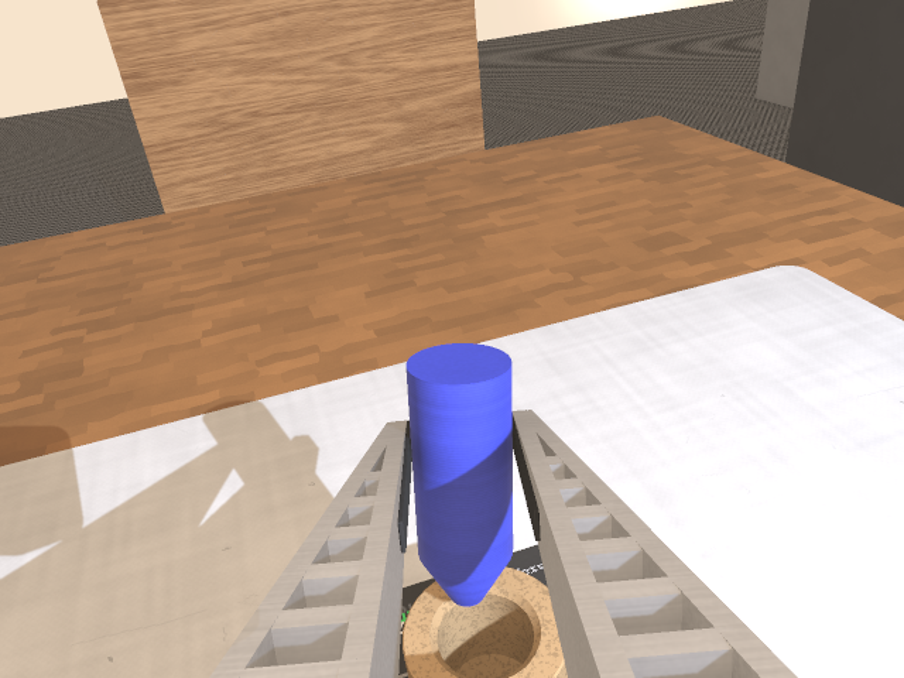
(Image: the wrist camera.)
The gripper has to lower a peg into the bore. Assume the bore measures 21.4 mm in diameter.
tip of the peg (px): (467, 594)
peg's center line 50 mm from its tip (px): (459, 393)
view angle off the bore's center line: 36°
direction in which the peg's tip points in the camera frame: [0.04, 0.93, 0.36]
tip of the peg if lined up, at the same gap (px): (483, 618)
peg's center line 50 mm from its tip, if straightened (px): (445, 419)
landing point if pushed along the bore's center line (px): (468, 606)
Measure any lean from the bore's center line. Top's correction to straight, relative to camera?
10° toward the camera.
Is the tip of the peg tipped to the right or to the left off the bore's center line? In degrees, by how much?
left, 4°
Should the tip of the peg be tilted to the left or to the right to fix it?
The tip should be tilted to the right.
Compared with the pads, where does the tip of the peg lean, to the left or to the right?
left
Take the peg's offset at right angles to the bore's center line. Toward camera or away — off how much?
6.8 mm away from the camera.
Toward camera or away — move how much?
6.8 mm toward the camera.
